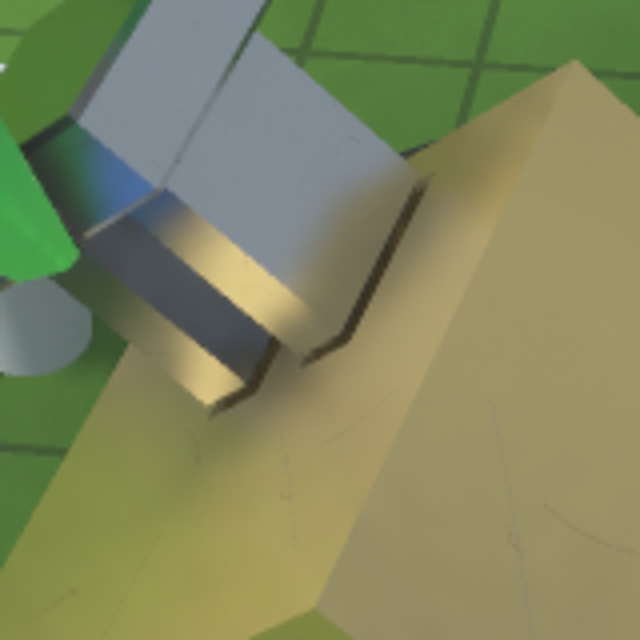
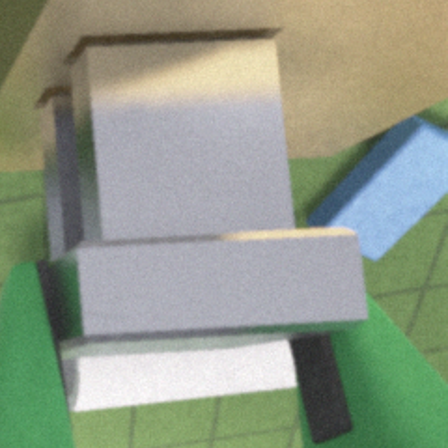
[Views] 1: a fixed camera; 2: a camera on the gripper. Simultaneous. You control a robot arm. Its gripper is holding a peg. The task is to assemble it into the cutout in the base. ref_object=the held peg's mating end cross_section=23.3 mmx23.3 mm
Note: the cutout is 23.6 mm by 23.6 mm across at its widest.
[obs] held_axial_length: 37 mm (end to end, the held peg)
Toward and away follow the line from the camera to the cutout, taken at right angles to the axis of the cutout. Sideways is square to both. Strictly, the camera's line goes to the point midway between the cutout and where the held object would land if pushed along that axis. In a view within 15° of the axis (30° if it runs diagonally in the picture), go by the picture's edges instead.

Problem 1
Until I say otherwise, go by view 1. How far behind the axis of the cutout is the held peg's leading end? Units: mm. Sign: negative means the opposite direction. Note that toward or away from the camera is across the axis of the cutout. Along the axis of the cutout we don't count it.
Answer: 0.1
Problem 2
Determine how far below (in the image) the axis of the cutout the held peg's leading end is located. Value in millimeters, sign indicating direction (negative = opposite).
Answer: 0.1
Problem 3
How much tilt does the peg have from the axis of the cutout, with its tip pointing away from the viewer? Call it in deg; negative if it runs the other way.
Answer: 0
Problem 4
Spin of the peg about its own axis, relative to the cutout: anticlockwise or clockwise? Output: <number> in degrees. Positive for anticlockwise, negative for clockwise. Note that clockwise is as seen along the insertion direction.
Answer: 0
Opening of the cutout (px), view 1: [321, 295]
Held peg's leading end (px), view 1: [319, 294]
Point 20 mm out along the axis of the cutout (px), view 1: [178, 174]
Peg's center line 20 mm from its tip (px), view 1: [176, 173]
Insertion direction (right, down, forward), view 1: [0.67, 0.63, 0.38]
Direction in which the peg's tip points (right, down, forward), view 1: [0.67, 0.63, 0.39]
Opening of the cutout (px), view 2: [145, 72]
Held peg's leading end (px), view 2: [145, 74]
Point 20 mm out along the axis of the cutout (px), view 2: [157, 217]
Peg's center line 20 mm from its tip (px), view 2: [158, 218]
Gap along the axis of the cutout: 0.2 mm
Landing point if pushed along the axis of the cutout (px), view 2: [145, 72]
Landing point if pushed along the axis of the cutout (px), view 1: [321, 295]
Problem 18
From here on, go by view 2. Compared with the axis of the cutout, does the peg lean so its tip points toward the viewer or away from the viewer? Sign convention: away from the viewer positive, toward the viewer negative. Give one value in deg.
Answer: 0
